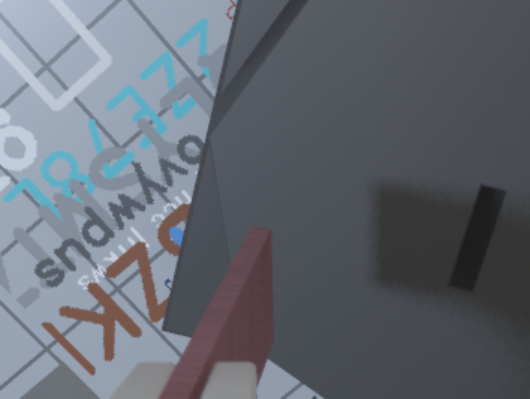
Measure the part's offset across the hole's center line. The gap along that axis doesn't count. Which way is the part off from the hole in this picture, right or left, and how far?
Left, 38 mm
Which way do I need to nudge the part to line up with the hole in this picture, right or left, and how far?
Right, 38 mm
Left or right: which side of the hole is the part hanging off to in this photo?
left
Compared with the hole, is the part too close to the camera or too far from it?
Too close
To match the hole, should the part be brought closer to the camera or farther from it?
Farther
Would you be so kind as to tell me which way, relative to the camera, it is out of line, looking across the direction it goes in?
Toward the camera
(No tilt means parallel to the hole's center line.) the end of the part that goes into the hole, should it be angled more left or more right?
left
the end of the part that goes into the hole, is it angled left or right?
right
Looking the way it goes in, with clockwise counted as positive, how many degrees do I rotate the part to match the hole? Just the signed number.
+16
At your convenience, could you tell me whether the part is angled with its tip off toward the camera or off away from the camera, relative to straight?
Away
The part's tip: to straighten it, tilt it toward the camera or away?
Toward, by 3°.
